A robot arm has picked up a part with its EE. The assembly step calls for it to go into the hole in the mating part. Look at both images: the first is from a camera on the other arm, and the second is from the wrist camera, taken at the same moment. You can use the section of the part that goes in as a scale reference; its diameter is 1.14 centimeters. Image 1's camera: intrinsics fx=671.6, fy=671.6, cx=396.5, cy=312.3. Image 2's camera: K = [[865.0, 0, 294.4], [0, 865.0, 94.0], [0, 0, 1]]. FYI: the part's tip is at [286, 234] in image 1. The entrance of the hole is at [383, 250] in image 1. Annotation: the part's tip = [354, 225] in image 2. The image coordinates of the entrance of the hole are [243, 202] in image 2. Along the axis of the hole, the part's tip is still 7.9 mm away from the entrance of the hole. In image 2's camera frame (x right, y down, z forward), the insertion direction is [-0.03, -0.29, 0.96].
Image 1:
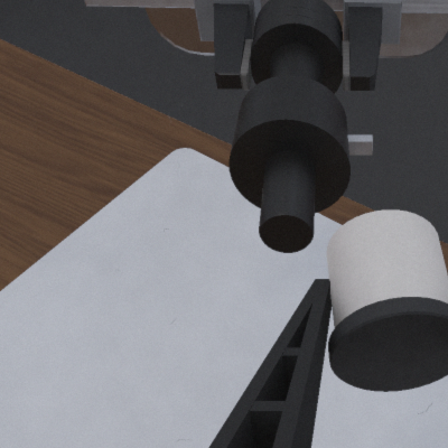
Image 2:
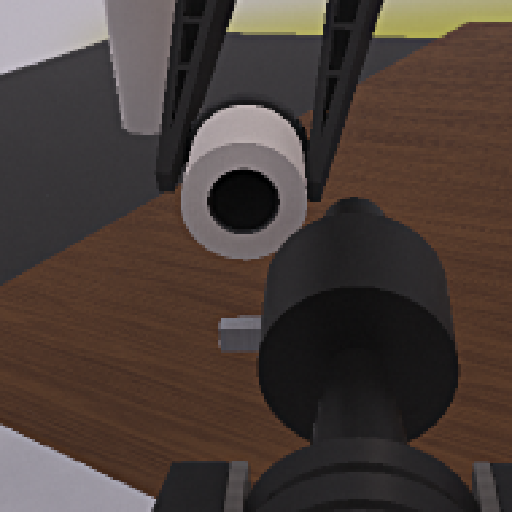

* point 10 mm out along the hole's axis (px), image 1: [377, 215]
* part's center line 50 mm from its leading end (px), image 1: [295, 99]
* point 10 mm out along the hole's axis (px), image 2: [242, 226]
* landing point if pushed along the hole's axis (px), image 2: [350, 206]
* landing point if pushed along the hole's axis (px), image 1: [288, 263]
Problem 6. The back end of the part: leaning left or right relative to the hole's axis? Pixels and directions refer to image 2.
left
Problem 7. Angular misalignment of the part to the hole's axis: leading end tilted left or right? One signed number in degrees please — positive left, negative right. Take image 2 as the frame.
-5
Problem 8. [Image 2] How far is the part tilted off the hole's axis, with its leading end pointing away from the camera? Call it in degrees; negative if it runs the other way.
-3
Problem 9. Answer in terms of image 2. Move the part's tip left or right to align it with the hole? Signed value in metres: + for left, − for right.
+0.019
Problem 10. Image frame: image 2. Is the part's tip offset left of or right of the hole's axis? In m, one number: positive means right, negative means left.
+0.019
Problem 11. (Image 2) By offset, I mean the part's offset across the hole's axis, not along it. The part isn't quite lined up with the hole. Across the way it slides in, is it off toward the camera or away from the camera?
away
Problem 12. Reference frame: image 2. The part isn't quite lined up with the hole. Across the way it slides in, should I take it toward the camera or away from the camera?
toward
